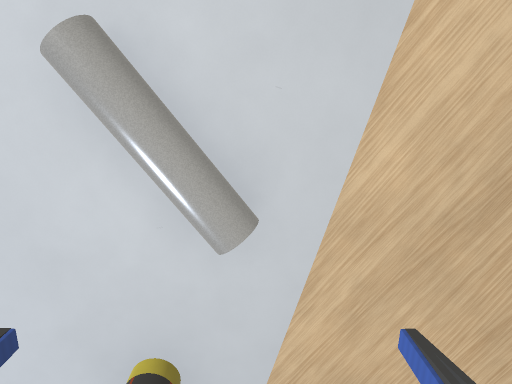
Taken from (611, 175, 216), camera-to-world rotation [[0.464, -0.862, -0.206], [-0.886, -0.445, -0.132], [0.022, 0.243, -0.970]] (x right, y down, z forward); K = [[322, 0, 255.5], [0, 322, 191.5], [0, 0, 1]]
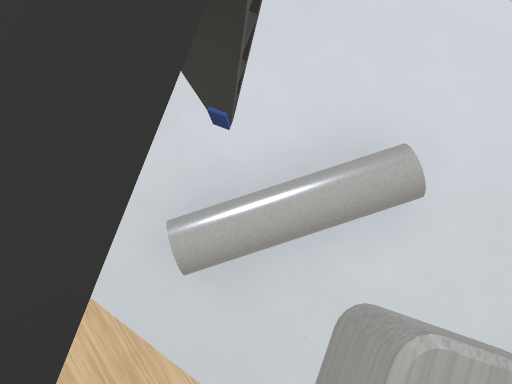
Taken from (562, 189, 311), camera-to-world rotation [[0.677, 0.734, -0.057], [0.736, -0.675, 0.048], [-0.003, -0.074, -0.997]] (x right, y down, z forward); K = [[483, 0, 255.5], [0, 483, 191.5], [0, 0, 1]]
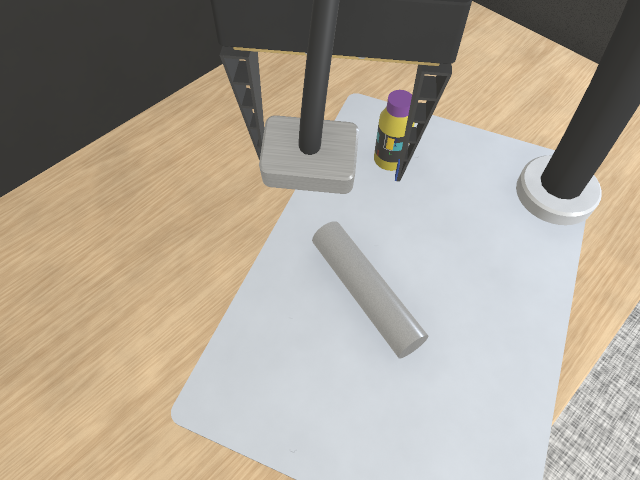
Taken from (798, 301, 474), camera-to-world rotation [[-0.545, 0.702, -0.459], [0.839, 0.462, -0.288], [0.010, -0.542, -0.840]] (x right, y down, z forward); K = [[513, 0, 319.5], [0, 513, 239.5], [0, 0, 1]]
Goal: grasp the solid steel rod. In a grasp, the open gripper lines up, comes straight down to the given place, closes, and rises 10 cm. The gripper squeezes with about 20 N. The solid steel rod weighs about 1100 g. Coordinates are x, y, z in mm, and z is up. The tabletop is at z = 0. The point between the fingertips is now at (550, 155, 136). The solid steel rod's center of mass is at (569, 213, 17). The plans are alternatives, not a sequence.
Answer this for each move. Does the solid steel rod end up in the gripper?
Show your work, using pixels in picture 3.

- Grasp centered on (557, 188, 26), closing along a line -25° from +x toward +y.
Open fingertips: (305, 286) and (394, 237)
Their height above the table: 26 mm
Way in: clear.
The fingers overlap it by 9 mm from their tips.
They meet a corner or a slope.
That's too steep for friction to hold.
Answer: No.

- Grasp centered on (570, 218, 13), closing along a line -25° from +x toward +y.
Open fingertips: (323, 318) and (412, 267)
Their height above the table: 13 mm
Way in: clear.
The fingers overlap it by 22 mm from their tips.
Width at the pads: 34 mm
Once gripped, the pads press on it head-on.
Weight: about 1100 g
Center of mass: (366, 286), 5 mm horizontally from the middle of where it's gripped
The pads can hold that.
Answer: Yes.

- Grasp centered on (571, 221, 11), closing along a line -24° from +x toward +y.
Open fingertips: (326, 321) and (413, 268)
Their height above the table: 11 mm
Way in: clear.
The fingers overlap it by 24 mm from their tips.
Width at the pads: 34 mm
Once gripped, the pads press on it head-on.
Weight: about 1100 g
Center of mass: (366, 286), 8 mm horizontally from the middle of where it's gripped
The pads can hold that.
Answer: Yes.

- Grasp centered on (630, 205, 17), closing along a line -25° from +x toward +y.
Open fingertips: (276, 359) and (373, 302)
Their height above the table: 17 mm
Way in: a finger hits the solid steel rod at (376, 289).
Answer: No.

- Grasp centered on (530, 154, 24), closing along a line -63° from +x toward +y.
Open fingertips: (286, 223) and (389, 233)
Their height above the table: 24 mm
Way in: clear.
The fingers overlap it by 11 mm from their tips.
They meet a corner or a slope.
That's too steep for friction to hold.
Answer: No.

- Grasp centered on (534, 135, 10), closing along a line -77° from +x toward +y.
Open fingertips: (274, 215) and (368, 245)
Their height above the table: 10 mm
Way in: clear.
The fingers overlap it by 24 mm from their tips.
They only catch its edge, so the first finger pushes it aside.
Answer: No.

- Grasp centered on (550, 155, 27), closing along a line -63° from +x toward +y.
Open fingertips: (276, 235) and (380, 246)
Their height above the table: 27 mm
Way in: clear.
The fingers overlap it by 8 mm from their tips.
They meet a corner or a slope.
That's too steep for friction to hold.
Answer: No.

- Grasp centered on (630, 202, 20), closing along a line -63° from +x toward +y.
Open fingertips: (267, 320) and (381, 333)
Their height above the table: 20 mm
Way in: a finger hits the solid steel rod at (387, 326).
Answer: No.
